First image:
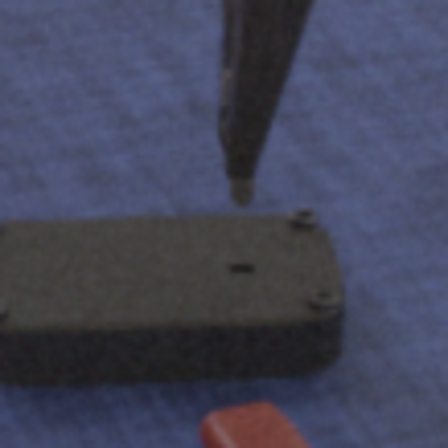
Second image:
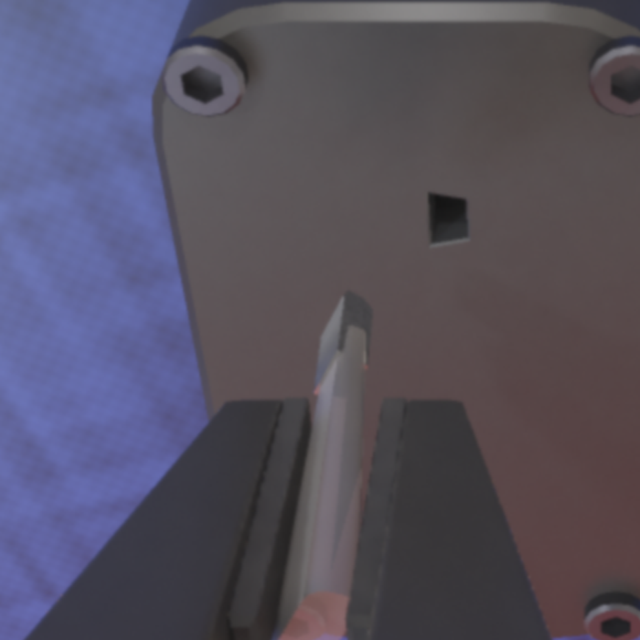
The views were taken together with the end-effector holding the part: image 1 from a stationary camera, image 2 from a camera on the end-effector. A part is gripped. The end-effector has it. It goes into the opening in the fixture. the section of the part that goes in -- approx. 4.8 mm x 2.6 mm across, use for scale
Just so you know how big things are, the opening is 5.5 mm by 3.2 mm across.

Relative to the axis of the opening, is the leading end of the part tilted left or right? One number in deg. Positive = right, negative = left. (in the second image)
-2

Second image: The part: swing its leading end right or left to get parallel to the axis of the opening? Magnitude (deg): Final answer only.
2 deg right

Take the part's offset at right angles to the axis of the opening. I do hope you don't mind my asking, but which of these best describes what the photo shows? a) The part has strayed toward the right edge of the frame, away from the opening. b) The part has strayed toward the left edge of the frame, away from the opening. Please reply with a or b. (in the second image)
b

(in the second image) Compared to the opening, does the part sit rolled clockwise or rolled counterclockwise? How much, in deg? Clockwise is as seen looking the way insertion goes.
26 deg clockwise

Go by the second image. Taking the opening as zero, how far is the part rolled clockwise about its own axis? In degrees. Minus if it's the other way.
26
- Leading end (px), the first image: (241, 206)
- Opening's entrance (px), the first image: (242, 268)
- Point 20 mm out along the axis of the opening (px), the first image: (244, 182)
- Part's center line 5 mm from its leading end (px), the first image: (241, 185)
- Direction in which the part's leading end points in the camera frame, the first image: [-0.04, 0.80, 0.60]
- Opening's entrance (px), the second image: (448, 219)
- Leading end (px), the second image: (350, 303)
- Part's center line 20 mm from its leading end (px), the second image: (327, 503)
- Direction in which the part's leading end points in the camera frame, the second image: [-0.04, -0.60, 0.80]
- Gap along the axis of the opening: 10.6 mm
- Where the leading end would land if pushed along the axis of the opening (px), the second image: (365, 218)
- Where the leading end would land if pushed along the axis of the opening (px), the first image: (240, 251)
